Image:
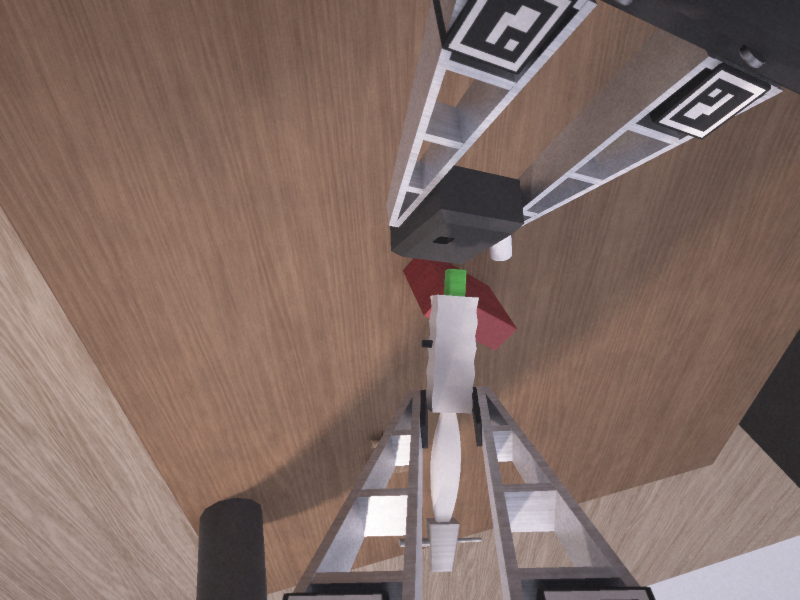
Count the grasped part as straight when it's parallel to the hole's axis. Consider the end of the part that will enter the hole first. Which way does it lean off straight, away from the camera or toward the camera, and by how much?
Toward the camera, 11.3°
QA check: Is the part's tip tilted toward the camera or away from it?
The tip is tilted 11.3° toward the camera.
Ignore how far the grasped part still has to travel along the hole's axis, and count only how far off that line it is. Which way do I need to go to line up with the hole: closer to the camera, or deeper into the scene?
Deeper into the scene.
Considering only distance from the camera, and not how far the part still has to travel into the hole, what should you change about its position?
Move it farther from the camera
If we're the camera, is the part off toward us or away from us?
toward us
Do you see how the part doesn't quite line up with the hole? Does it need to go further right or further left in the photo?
It needs to go further left.
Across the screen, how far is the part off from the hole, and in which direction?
3 mm to the right
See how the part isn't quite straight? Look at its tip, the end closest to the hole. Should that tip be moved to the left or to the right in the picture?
Left
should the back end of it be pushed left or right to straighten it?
right
